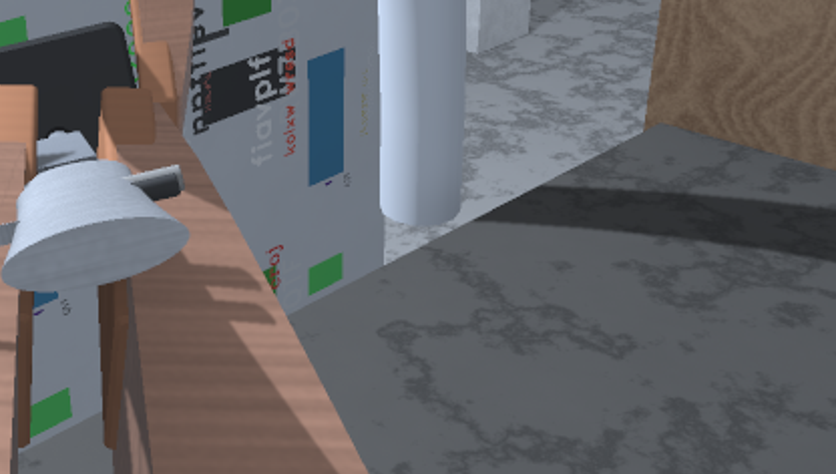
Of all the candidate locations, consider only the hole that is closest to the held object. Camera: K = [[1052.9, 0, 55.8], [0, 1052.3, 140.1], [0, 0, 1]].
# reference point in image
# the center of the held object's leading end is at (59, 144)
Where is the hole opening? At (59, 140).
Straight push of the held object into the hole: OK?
Yes. It's lined up and straight, so guide it straight in.

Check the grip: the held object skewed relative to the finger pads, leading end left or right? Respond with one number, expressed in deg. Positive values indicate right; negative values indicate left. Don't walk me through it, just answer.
0

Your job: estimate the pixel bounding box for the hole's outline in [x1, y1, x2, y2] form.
[45, 126, 72, 154]

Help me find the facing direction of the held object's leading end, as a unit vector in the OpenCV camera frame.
[-0.02, -0.07, 1.00]

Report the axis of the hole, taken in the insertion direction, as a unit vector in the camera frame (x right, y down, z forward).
[-0.01, -0.07, 1.00]

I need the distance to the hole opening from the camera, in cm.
17.4 cm

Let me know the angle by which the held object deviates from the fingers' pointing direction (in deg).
33

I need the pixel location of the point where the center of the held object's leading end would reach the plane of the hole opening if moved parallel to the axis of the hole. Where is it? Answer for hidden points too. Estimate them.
(58, 140)
